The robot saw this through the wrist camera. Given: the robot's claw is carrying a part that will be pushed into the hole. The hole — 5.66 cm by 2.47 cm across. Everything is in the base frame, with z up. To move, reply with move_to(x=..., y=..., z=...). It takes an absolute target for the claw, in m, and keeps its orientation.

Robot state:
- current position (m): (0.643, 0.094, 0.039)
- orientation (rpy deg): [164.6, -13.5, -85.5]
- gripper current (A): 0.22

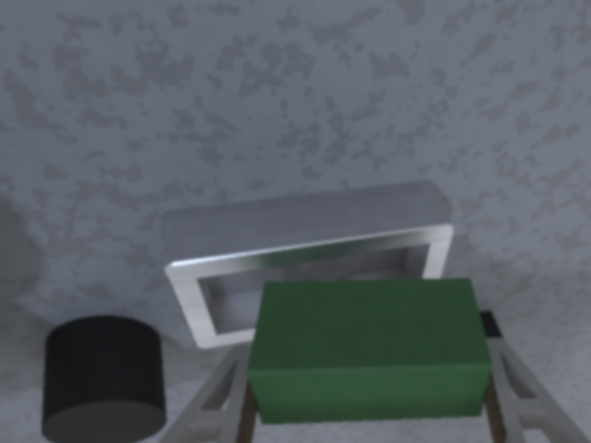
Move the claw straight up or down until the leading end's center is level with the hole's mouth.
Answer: move_to(x=0.643, y=0.094, z=0.031)
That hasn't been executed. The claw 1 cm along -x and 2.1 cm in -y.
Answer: move_to(x=0.633, y=0.073, z=0.039)
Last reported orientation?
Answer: [164.6, -13.5, -85.5]
